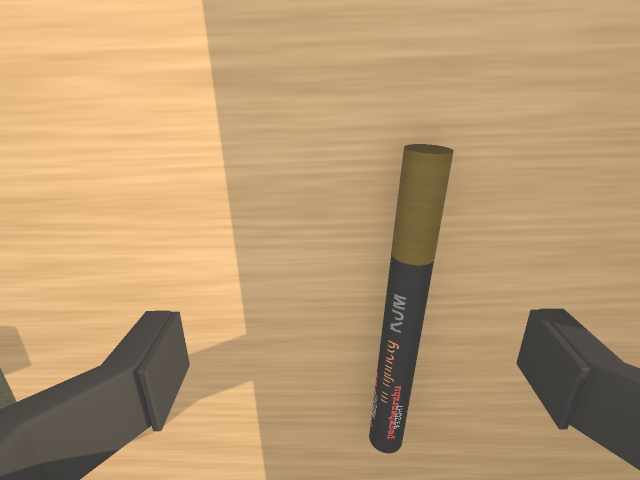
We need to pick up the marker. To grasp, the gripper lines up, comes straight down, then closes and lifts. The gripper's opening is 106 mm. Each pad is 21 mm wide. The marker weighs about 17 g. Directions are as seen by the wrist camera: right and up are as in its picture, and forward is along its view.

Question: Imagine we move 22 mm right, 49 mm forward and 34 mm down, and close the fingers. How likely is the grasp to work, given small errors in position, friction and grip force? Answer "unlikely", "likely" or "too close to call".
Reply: too close to call
